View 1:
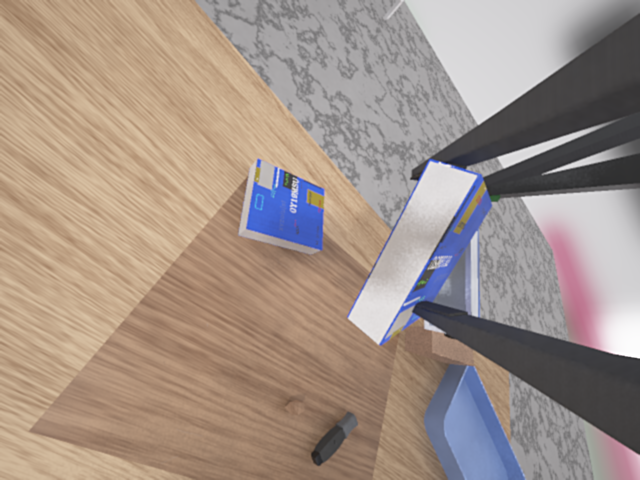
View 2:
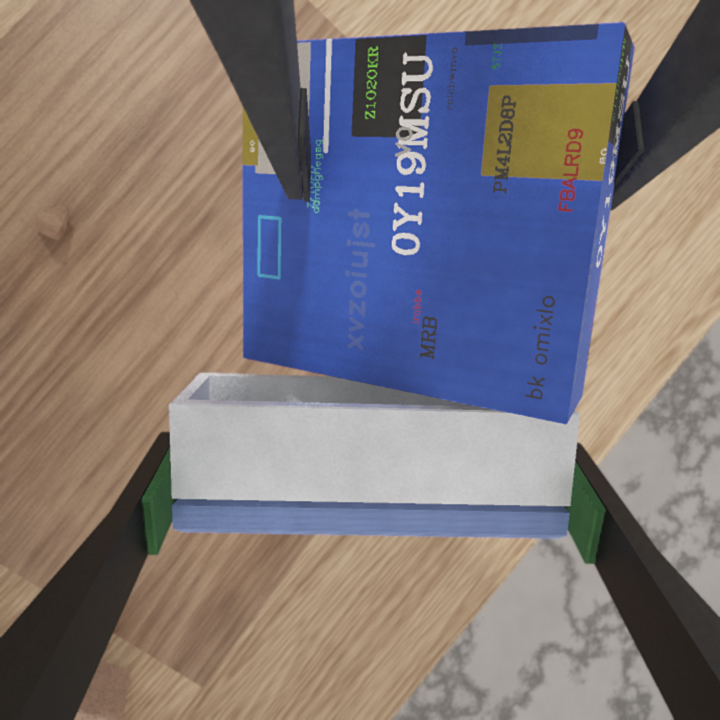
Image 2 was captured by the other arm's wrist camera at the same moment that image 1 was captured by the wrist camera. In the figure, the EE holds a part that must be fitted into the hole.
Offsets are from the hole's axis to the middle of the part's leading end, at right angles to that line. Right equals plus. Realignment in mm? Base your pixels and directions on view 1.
2.0 mm
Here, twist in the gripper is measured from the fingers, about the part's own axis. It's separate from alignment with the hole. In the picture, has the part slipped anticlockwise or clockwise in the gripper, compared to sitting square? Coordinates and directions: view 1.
clockwise
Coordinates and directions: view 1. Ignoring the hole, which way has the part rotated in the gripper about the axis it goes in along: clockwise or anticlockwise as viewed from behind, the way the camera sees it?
clockwise
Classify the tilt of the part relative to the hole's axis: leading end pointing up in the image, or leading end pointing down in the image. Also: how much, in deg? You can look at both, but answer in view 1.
1° down
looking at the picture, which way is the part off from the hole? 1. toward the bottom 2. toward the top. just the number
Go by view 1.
2
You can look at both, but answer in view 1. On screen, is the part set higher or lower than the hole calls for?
higher
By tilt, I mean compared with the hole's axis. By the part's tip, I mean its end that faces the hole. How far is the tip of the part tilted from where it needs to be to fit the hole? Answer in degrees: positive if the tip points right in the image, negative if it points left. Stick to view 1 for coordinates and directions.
-4°
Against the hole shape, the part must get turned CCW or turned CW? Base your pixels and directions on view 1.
CCW
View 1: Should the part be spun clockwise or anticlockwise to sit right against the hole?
anticlockwise
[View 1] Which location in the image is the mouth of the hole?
[446, 266]
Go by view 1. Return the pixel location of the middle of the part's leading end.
[441, 255]
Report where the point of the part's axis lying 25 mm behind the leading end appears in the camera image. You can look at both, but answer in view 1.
[433, 255]
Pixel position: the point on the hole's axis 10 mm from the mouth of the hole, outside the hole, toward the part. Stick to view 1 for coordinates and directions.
[442, 266]
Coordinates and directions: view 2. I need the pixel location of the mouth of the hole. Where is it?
[373, 391]
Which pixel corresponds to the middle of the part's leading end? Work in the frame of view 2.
[403, 377]
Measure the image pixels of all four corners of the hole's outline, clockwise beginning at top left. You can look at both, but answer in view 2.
[209, 375], [531, 383], [560, 408], [187, 399]
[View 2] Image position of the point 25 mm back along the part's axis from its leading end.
[409, 282]
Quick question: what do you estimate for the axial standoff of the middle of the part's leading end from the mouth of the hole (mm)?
3.4
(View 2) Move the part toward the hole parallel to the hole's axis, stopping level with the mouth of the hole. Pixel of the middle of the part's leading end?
[402, 389]
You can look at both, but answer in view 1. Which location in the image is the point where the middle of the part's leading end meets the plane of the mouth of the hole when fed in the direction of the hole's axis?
[442, 255]
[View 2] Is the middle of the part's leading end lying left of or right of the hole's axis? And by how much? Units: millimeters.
7.5 mm right
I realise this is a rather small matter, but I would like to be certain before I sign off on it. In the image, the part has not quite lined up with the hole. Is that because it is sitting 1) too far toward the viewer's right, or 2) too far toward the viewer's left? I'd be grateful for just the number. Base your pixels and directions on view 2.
1
